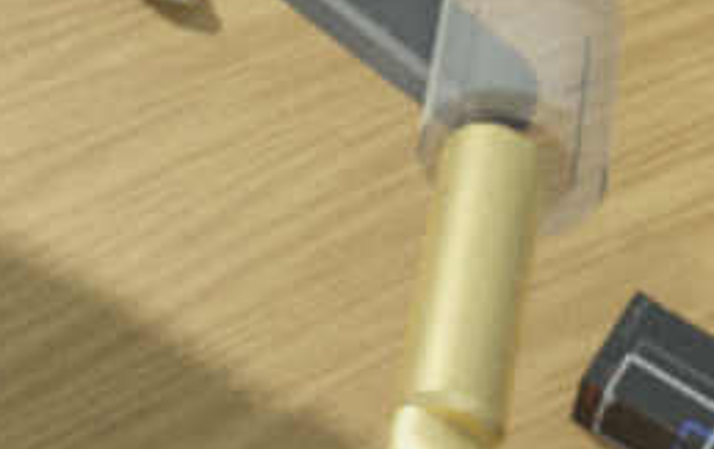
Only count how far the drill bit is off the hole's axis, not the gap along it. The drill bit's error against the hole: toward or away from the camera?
Toward
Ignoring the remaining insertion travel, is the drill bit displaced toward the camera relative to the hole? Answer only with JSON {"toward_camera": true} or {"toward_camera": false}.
{"toward_camera": true}
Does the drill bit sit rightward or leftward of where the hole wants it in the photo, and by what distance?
Leftward, 1.9 mm
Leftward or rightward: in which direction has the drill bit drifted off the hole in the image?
Leftward
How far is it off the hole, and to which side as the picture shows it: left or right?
1.9 mm to the left
